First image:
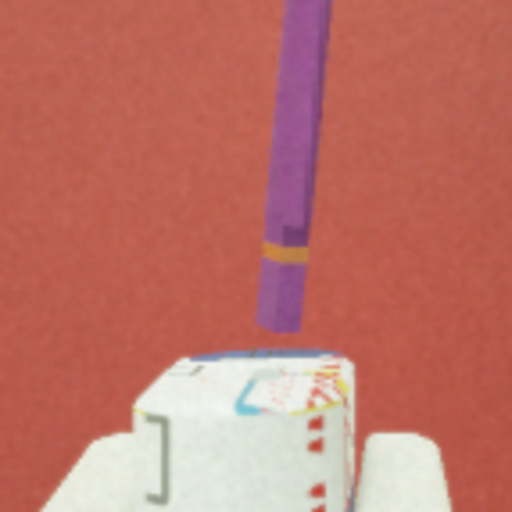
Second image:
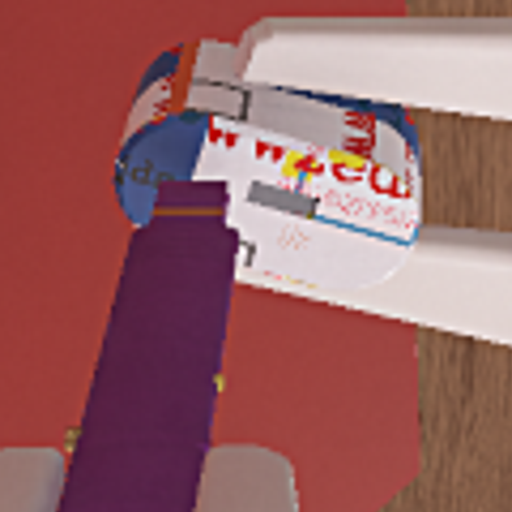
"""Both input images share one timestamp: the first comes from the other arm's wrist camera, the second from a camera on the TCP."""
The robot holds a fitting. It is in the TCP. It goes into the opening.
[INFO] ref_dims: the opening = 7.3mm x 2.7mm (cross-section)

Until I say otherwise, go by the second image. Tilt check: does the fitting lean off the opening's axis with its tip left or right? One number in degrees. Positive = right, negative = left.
0

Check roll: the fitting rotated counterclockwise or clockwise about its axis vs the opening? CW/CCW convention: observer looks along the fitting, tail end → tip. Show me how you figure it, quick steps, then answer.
Across its tip, its midline runs from (160, 191) to (229, 190)
Matched to the opening, that would run from (162, 180) to (228, 200)
So it's rolled about 19° counterclockwise
Final answer: counterclockwise

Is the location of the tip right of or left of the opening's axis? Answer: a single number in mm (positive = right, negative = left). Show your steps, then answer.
Tip at (195, 190), opening at (282, 200)
Gap along the axis ≈ 2.8 mm
Pushed straight in, it lands at (198, 175)
Its miss has a component of 87.4 px left
Scale that way ≈ 9.73 px/mm
Offset = 87.4 / 9.73 = 9.0 mm
Final answer: -9.0

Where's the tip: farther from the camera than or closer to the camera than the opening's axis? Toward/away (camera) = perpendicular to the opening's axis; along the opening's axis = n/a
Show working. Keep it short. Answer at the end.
The second image: tip at (195, 190), opening at (282, 200)
The first image: tip at (277, 328), opening at (268, 374)
Let g be the gap along the axis, d the offset away from the second image's camera, and s the offset to the right in the second image
s ≈ -9.0 mm
In the second image it looks 0.1 mm out along the axis: 0.55 g + 0.83 d + 0.04 s = 0.1
In the first image it looks 4.0 mm out along the axis: 0.99 g - 0.01 d - 0.14 s = 4.0
Solving: g = 2.8 mm, d = -1.3 mm
Final answer: closer

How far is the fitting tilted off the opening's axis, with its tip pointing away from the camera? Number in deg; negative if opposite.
6

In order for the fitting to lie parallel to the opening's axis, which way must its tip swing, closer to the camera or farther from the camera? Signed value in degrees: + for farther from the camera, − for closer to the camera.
-6
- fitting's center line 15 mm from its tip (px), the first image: (293, 161)
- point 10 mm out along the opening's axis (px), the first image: (267, 253)
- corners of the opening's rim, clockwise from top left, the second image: (252, 179), (320, 199), (312, 220), (245, 201)
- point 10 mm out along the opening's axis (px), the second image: (275, 257)
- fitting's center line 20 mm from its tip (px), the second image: (173, 294)
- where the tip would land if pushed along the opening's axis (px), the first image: (277, 359)
